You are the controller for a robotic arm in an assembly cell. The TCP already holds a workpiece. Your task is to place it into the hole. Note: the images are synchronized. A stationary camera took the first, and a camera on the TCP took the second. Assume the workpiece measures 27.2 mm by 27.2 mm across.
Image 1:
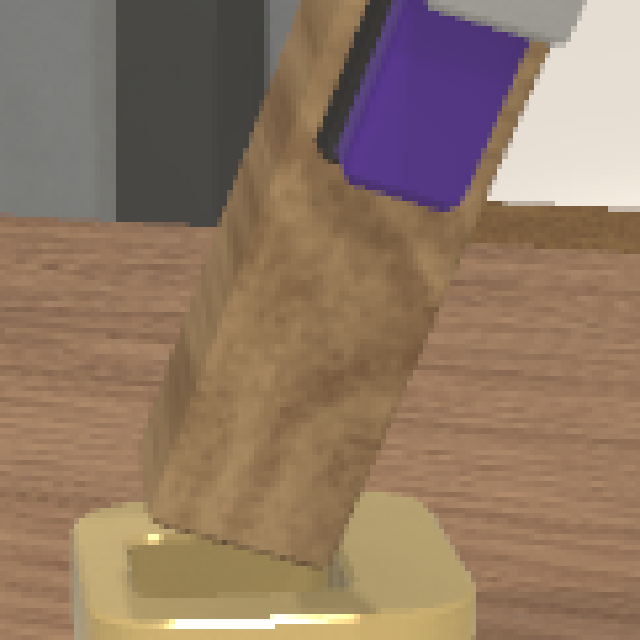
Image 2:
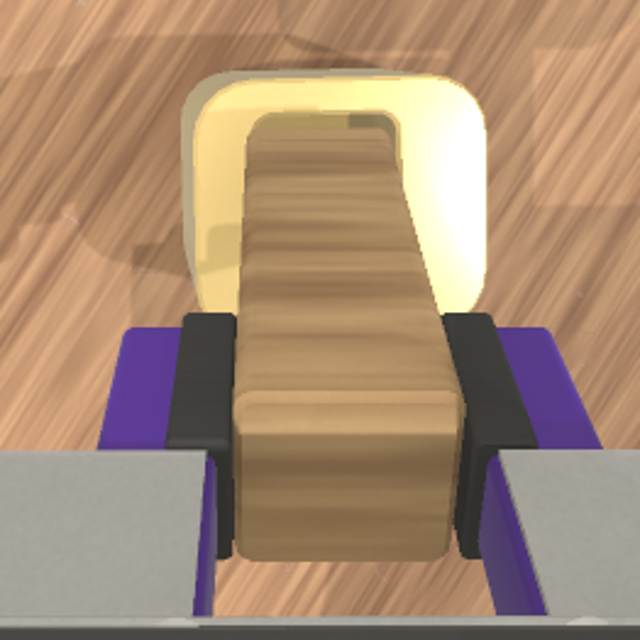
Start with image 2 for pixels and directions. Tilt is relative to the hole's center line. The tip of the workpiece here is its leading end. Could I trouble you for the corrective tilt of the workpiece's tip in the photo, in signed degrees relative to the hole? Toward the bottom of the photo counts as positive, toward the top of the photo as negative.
+19°
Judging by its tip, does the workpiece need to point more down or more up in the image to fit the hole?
down
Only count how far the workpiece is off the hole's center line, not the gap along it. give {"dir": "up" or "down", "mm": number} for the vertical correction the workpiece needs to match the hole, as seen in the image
{"dir": "down", "mm": 1}
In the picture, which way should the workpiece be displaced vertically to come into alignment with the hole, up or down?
Down
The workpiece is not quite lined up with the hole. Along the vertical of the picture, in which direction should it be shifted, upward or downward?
Downward
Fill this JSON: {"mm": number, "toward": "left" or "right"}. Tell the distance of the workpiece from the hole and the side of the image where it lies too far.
{"mm": 4, "toward": "left"}
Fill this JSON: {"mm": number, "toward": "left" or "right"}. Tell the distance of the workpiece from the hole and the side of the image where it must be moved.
{"mm": 4, "toward": "right"}
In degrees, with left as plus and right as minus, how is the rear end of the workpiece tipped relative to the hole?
+8°
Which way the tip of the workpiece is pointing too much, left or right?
It points too much to the right.
